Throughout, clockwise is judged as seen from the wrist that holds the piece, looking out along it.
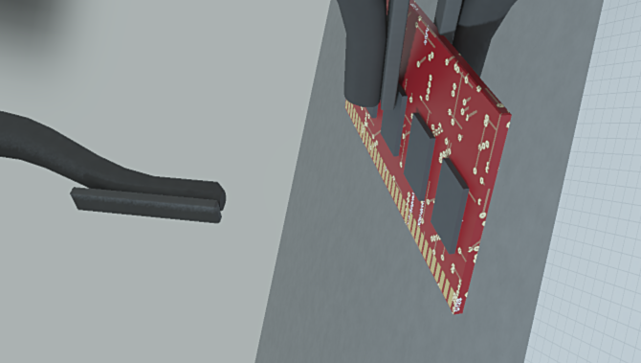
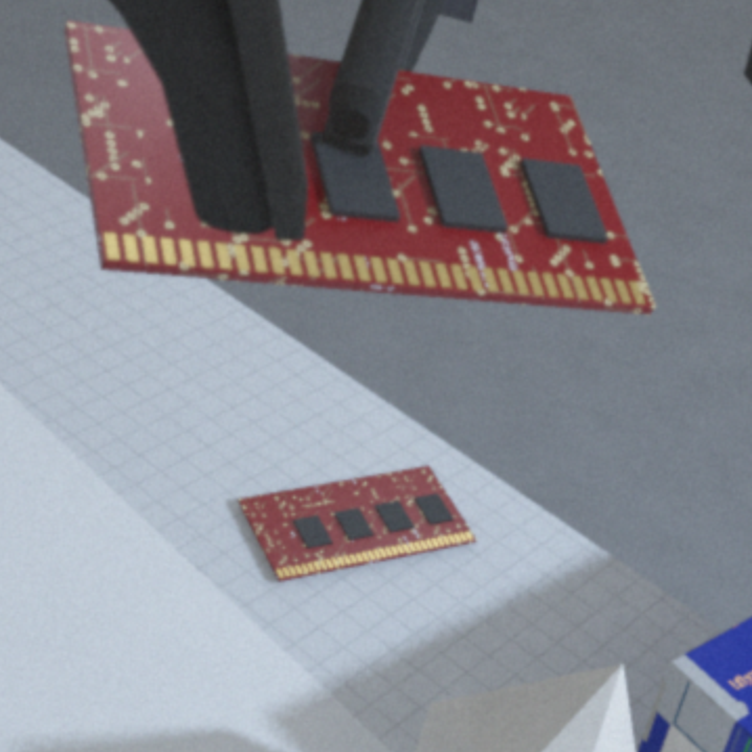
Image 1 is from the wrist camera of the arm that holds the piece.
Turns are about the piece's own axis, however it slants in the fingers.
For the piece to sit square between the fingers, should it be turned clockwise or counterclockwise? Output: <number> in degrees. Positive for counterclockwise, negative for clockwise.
-14
